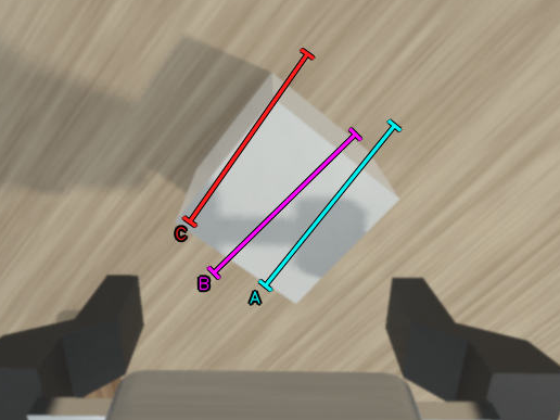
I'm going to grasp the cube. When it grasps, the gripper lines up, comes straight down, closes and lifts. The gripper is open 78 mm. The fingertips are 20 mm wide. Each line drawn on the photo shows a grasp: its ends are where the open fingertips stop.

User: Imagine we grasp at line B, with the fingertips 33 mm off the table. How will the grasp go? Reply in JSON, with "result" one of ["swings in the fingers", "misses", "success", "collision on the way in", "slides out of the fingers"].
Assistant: {"result": "success"}
